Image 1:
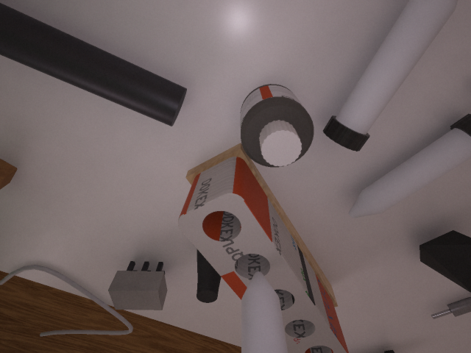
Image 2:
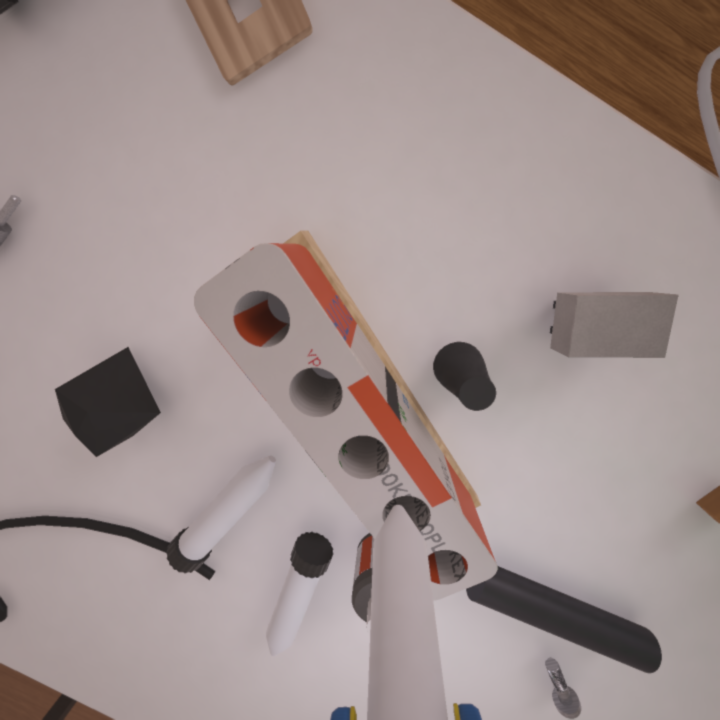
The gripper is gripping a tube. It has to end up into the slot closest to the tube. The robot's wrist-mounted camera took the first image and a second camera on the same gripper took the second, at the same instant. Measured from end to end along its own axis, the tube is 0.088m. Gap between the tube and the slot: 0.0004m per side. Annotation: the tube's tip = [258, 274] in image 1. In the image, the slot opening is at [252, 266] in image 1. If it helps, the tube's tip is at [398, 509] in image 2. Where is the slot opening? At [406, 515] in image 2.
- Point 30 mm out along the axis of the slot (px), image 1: [253, 321]
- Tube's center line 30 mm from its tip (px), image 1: [262, 328]
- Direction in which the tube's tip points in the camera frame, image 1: [0.01, -0.39, 0.92]
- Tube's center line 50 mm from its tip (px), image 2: [404, 657]
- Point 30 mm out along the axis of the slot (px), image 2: [414, 584]
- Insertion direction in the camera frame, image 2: [0.05, -0.31, 0.95]
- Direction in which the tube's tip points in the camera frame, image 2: [0.07, -0.38, 0.92]
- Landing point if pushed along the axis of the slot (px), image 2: [397, 506]
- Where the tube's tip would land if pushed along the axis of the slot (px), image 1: [258, 272]
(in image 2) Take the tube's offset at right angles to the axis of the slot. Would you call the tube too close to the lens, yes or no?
Yes
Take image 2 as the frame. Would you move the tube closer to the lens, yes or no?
No
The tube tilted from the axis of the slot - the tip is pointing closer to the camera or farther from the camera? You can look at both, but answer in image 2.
Closer
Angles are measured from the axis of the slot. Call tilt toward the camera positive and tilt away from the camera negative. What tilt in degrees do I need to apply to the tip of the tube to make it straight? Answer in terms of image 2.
-4°
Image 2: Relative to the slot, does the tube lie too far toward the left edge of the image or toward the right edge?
It lies too far toward the left edge.
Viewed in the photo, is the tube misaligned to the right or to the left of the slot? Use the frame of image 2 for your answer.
Left
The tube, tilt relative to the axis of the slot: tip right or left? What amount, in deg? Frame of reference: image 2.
Right, 2°
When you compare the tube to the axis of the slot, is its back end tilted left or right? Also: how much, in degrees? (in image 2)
Left, 2°
